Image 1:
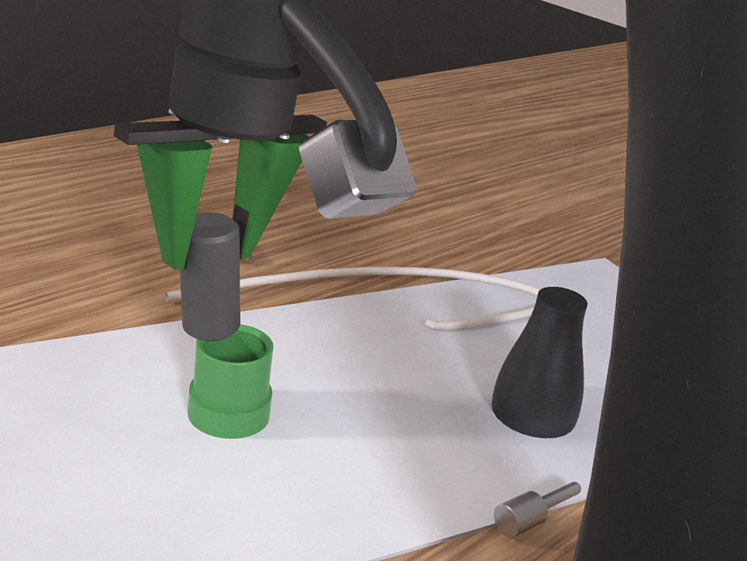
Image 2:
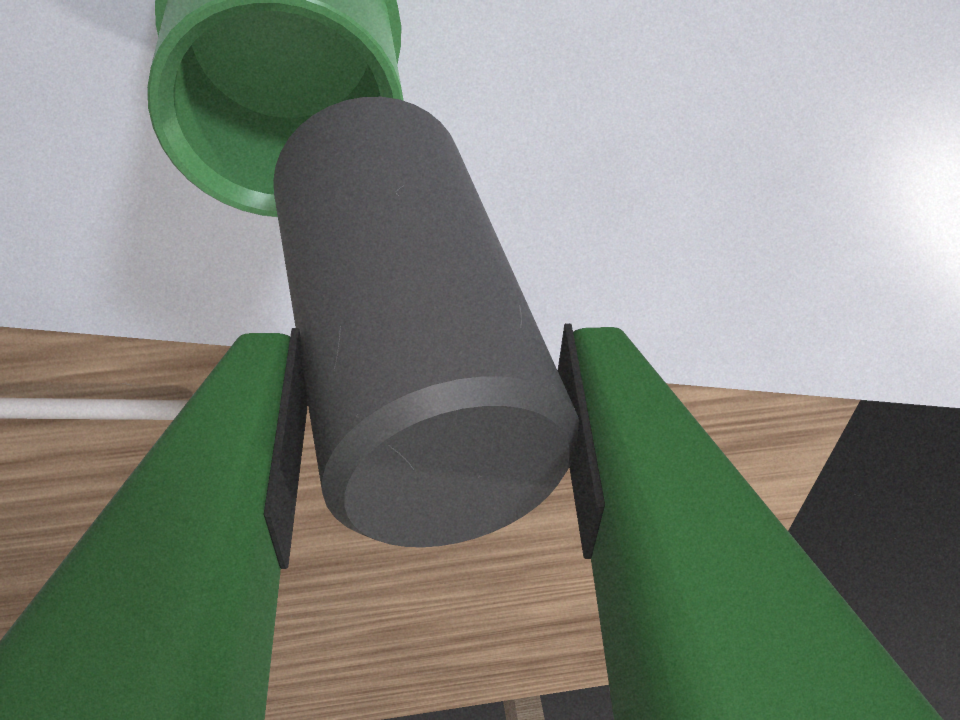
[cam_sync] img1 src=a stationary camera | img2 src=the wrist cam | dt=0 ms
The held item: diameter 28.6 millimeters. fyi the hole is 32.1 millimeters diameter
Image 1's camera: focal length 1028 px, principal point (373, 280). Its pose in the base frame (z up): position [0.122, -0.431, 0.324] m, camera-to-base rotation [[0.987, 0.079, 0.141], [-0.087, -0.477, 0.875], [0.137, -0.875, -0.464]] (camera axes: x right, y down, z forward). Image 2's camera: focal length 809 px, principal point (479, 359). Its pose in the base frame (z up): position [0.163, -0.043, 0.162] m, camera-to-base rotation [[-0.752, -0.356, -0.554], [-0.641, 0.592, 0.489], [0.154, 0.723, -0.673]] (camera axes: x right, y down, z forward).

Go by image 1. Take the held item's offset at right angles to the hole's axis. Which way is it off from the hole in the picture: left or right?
Left
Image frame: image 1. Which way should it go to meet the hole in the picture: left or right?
Right
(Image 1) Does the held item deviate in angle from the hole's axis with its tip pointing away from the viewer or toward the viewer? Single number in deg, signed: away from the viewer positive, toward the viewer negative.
4
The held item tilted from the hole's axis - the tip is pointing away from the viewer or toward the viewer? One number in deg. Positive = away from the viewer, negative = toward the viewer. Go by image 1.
4
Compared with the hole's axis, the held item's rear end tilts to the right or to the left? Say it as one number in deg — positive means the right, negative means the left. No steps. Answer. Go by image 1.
-5
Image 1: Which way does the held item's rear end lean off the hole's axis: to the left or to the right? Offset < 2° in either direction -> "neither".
left
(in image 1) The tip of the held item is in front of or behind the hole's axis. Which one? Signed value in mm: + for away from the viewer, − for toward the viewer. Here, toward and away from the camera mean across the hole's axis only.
-5
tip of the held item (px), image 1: (211, 326)
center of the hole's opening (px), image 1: (235, 343)
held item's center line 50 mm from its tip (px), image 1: (209, 239)
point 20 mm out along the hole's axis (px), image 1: (238, 309)
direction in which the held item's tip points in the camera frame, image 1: [-0.06, 0.84, 0.53]
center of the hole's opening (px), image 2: (280, 117)
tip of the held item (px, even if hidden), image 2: (367, 176)
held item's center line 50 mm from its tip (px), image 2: (442, 425)
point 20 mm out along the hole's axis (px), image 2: (278, 192)
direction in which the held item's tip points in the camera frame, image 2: [-0.26, -0.71, 0.66]
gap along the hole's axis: 12 mm
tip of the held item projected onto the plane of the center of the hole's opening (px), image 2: (363, 135)
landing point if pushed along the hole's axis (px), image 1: (210, 346)
